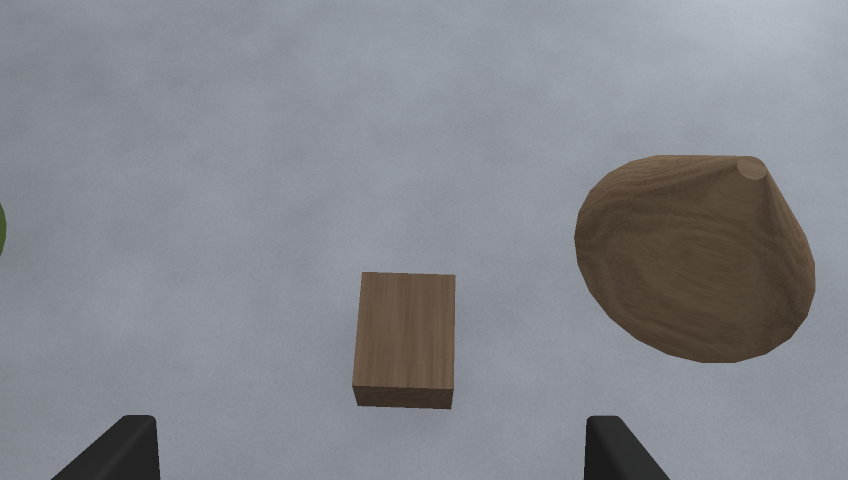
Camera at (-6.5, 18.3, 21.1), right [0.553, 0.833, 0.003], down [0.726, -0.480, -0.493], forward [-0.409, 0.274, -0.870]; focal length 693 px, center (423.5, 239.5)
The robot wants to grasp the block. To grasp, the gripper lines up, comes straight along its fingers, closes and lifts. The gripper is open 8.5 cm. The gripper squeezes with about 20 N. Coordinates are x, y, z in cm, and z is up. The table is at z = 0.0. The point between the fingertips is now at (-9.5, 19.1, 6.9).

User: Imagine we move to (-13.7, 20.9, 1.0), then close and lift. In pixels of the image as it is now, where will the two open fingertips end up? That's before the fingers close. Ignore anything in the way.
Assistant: (221, 351) and (499, 351)

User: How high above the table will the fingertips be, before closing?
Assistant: 1.0 cm

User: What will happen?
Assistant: It's held firmly, and lifts cleanly.
